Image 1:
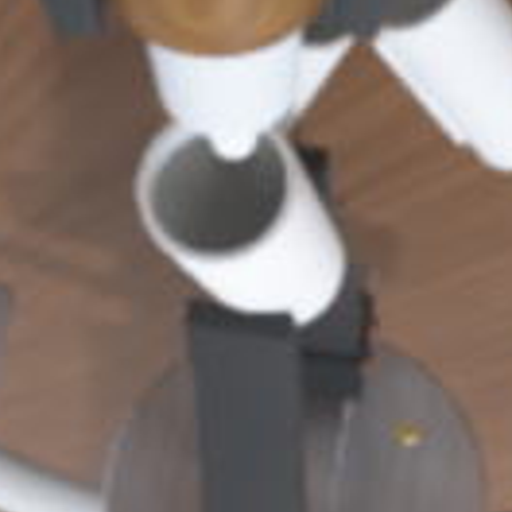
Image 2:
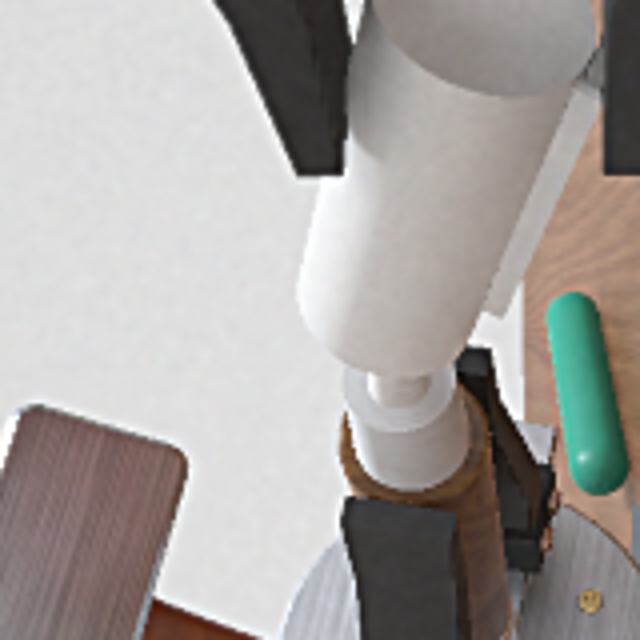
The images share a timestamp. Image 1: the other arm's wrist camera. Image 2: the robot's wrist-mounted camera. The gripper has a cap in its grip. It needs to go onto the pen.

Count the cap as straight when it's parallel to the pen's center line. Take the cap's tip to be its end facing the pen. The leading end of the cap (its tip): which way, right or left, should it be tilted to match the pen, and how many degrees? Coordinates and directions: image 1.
Right, 10°
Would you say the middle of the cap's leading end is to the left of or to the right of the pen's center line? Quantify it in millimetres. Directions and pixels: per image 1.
left, 2 mm
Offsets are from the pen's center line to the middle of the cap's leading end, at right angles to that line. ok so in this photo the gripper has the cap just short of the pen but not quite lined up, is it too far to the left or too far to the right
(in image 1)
too far to the left
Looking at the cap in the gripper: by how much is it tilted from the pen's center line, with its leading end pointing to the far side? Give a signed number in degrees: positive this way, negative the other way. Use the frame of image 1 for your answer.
-15
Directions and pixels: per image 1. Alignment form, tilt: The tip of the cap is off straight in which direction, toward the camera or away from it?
The tip is off straight by 15° toward the camera.
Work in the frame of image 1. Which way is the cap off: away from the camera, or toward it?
away
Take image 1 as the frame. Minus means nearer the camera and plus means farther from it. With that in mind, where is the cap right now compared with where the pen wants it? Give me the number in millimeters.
+2 mm
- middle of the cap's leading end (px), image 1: [217, 184]
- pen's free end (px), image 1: [233, 139]
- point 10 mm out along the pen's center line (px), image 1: [237, 189]
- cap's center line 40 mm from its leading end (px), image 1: [276, 259]
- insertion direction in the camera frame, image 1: [0.00, -0.38, -0.92]
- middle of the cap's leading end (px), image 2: [387, 303]
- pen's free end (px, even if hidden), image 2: [388, 337]
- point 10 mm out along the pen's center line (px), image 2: [377, 291]
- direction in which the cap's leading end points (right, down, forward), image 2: [-0.28, 0.42, 0.86]
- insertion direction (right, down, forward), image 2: [0.02, 0.35, 0.94]
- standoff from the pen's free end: 12 mm
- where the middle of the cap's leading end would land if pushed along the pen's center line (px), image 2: [400, 358]
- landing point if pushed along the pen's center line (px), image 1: [210, 123]
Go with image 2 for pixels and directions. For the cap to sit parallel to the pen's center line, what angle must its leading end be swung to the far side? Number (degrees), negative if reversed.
1
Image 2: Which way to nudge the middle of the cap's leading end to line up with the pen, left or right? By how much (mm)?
left, 1 mm
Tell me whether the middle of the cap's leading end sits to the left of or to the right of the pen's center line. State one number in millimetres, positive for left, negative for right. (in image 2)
-1
